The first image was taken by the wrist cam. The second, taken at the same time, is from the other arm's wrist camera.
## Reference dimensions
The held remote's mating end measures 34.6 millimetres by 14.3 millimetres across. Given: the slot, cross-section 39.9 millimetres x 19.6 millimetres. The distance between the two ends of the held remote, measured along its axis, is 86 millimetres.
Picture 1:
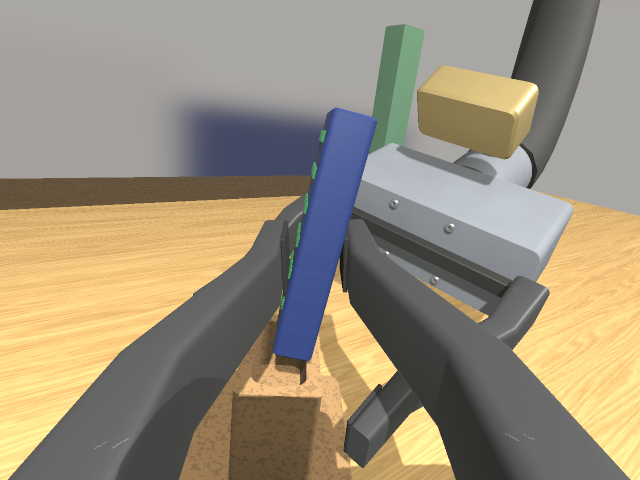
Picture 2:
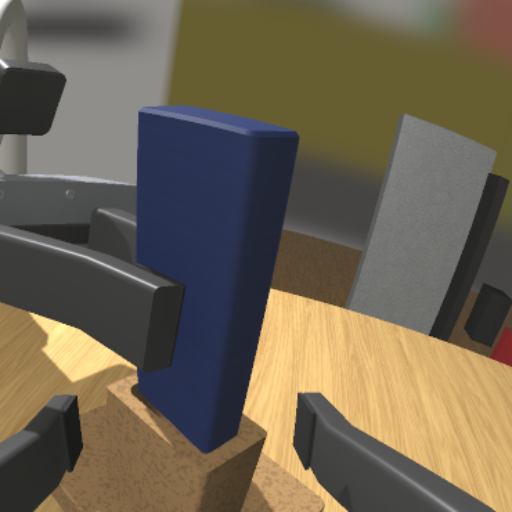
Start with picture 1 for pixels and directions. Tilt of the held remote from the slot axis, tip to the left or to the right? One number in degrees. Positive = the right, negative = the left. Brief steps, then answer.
Tip at (293, 334)
50 mm back along its center line: (323, 215)
If it were straight, that would be at (306, 214)
The difference has a component of 18.2 px to the right
At about 2.77 px/mm, that's 18.2 / 2.77 = 6.6 mm
Its upper end leans asin(6.6 / 50) = 8° that way, so its tip points to the left
Answer: -8
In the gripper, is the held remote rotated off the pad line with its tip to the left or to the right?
Left
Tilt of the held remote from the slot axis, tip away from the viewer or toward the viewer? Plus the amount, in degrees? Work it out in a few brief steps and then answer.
Tip at (293, 334)
50 mm back along its center line: (323, 215)
If it were straight, that would be at (306, 214)
The difference has a component of 2.5 px away from the viewer
At about 0.77 px/mm, that's 2.5 / 0.77 = 3.2 mm
Its upper end leans asin(3.2 / 50) = 4° that way, so its tip points toward the viewer
Answer: 4 deg toward
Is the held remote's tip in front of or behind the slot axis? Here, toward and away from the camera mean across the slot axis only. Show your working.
Picture 1: tip at (293, 334), slot at (281, 349)
Picture 2: tip at (185, 411), slot at (184, 408)
Let g be the gap along the axis, d the offset away from picture 1's camera, and s the offset to the right in picture 1
s ≈ 4.1 mm
In picture 1 it looks 6.0 mm out along the axis: 0.81 g + 0.59 d - 0.01 s = 6.0
In picture 2 it looks -0.7 mm out along the axis: 0.78 g - 0.44 d - 0.45 s = -0.7
Solving: g = 4.1 mm, d = 4.6 mm
Answer: Behind
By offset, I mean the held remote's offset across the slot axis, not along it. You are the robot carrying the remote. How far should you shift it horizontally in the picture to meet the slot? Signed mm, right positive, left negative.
-4.1 mm
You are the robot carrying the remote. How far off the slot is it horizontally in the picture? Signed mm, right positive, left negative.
+4.1 mm
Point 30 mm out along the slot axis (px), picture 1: (287, 280)
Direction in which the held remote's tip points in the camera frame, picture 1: [-0.24, 0.93, 0.26]
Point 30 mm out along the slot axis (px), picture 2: (196, 328)
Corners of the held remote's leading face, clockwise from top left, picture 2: (138, 389), (169, 374), (236, 434), (205, 454)
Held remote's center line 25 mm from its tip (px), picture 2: (191, 348)
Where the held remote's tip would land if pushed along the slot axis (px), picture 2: (184, 421)
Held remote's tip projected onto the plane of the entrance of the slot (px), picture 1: (292, 343)
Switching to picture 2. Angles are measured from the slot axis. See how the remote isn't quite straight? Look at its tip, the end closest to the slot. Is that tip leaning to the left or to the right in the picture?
Right
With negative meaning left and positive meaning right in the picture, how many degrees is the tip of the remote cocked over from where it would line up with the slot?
3°
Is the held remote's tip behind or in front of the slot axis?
In front
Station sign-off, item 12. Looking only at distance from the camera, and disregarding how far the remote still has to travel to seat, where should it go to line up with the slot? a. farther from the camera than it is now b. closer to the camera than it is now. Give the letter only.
a
